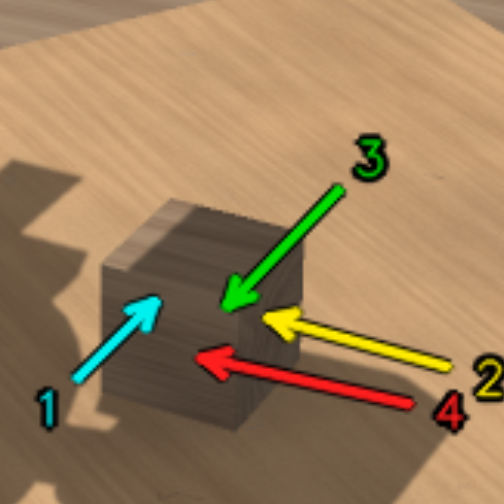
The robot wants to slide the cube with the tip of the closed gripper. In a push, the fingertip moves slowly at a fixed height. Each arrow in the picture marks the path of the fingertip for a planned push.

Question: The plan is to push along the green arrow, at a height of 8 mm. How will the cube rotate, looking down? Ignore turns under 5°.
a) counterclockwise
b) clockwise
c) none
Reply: c
